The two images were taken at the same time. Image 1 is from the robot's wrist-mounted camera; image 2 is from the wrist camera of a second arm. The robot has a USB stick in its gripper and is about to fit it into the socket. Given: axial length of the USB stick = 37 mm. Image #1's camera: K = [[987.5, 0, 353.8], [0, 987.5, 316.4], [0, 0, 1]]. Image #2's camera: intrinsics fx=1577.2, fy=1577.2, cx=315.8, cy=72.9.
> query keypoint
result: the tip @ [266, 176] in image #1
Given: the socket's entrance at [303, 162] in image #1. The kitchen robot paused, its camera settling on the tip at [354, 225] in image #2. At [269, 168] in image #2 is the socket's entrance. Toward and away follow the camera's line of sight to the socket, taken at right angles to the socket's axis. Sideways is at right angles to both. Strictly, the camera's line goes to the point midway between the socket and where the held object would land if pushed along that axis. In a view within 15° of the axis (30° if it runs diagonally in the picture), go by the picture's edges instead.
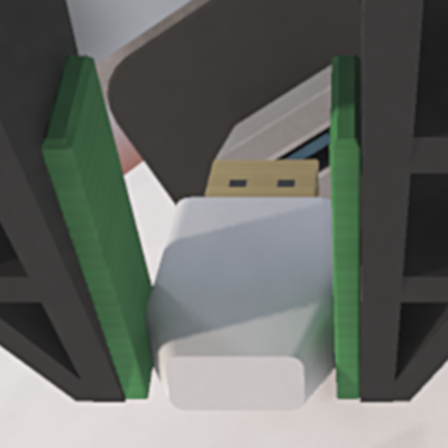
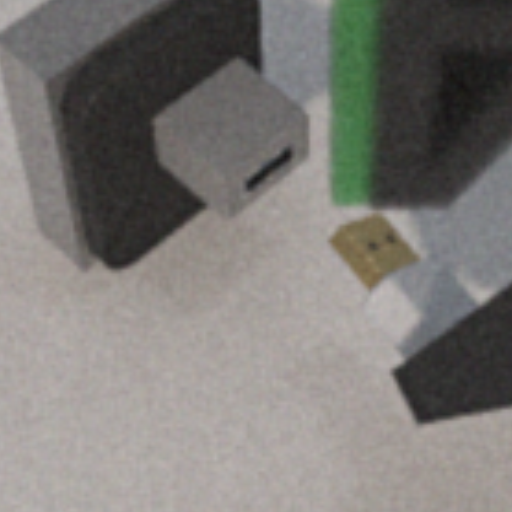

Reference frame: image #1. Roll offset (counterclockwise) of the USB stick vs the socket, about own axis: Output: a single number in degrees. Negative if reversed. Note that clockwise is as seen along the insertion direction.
-32

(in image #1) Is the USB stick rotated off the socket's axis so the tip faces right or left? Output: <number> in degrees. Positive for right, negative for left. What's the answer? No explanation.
-1

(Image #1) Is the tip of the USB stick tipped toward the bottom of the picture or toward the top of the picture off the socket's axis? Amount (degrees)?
13 degrees up

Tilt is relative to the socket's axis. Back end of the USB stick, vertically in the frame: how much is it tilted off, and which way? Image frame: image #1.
13°, down

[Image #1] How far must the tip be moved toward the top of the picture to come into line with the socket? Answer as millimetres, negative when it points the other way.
-4.0

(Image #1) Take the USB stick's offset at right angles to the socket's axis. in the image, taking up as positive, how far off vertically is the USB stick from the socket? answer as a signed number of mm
+4.0 mm

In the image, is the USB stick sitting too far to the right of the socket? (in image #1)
No

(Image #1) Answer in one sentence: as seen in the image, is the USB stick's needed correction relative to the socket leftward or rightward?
Its needed correction is rightward.
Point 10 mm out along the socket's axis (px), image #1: [298, 182]
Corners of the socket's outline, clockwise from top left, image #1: [257, 170], [332, 124], [350, 153], [276, 198]
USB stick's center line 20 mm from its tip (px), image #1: [252, 273]
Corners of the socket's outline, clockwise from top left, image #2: [243, 180], [293, 141], [293, 157], [244, 195]
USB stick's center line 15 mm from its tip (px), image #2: [409, 292]
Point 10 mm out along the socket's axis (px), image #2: [307, 201]
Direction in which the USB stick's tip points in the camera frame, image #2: [-0.62, -0.72, 0.33]
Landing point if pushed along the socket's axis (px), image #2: [267, 153]
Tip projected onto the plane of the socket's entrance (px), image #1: [283, 133]
